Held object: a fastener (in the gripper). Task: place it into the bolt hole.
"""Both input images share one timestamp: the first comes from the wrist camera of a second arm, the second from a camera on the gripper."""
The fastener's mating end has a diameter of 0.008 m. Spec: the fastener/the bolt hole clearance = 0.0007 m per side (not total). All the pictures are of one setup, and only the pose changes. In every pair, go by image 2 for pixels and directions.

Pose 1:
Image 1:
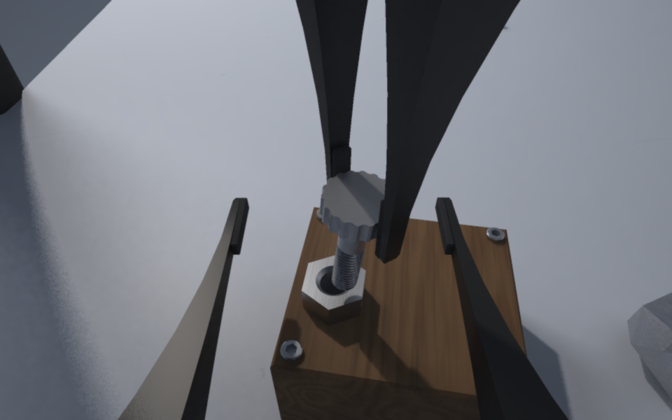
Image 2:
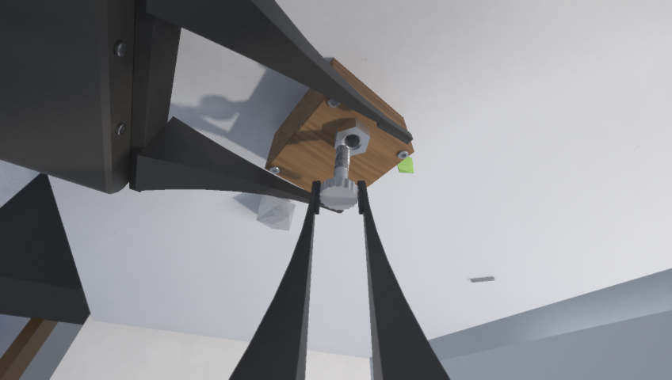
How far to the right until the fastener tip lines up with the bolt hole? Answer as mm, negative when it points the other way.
5.3
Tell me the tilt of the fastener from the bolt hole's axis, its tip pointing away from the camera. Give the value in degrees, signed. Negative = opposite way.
-2.8
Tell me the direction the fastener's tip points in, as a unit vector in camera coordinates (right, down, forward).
[0.08, -0.76, 0.64]

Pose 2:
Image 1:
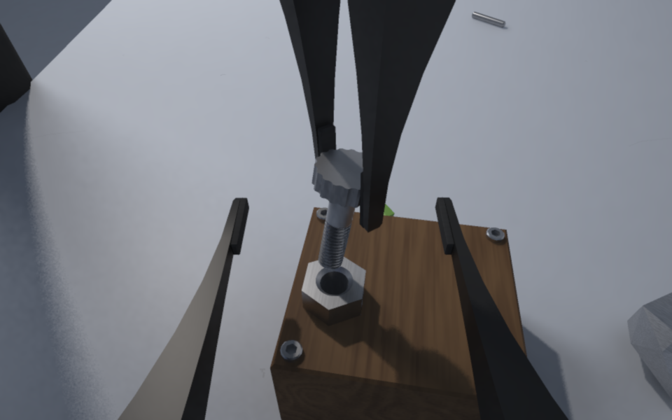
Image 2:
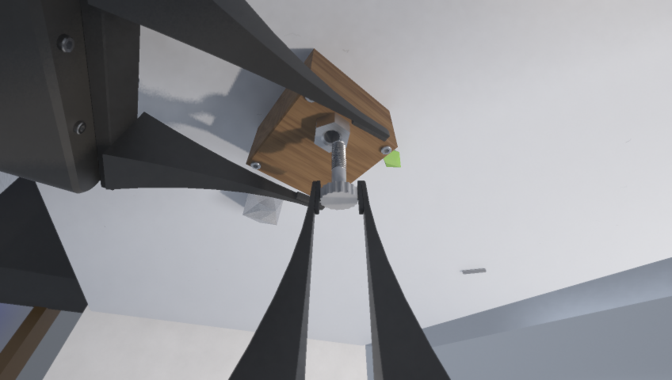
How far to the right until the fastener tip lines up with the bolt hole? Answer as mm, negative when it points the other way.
-3.9
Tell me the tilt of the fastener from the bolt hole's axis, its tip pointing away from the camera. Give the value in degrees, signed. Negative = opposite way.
-9.9
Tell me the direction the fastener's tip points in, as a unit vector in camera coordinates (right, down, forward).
[0.00, -0.86, 0.51]

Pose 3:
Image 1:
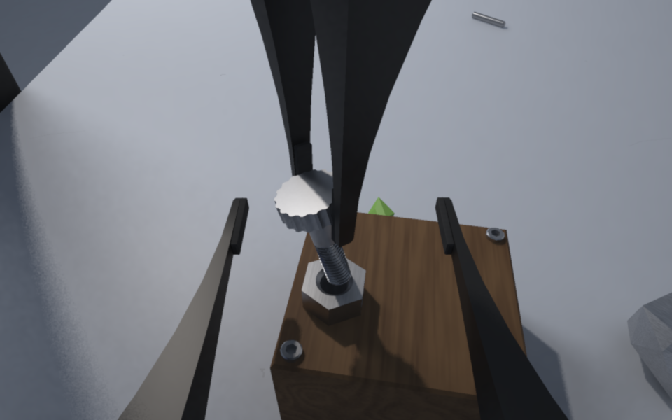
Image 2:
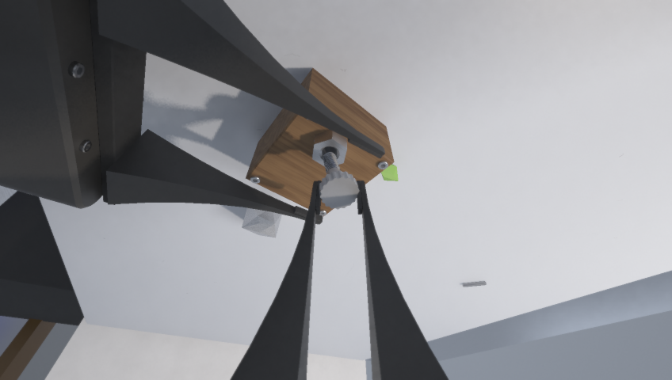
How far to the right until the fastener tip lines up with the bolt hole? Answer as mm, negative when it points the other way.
-0.1
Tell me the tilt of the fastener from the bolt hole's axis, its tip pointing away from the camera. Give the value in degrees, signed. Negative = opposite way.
11.3
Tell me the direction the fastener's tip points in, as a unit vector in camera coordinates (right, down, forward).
[-0.16, -0.58, 0.80]

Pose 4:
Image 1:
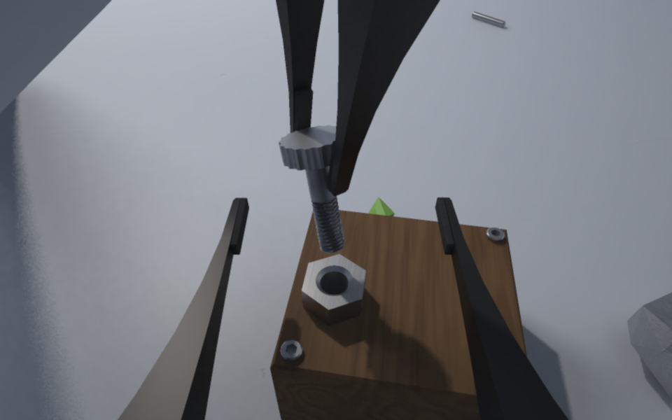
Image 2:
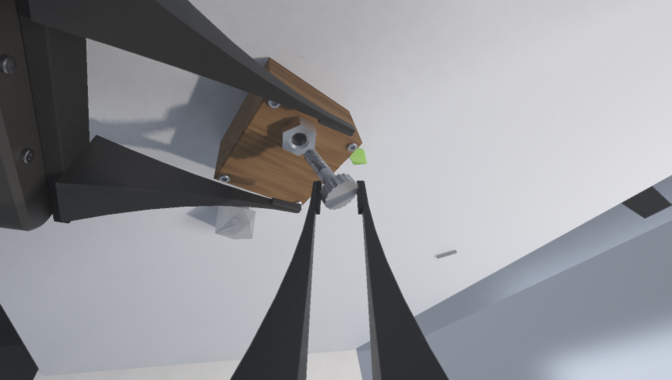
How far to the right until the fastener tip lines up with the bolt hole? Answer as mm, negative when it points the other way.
-4.8
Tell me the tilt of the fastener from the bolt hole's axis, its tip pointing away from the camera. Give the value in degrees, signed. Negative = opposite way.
-1.7
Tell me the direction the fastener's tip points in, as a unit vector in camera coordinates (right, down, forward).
[-0.50, -0.65, 0.58]
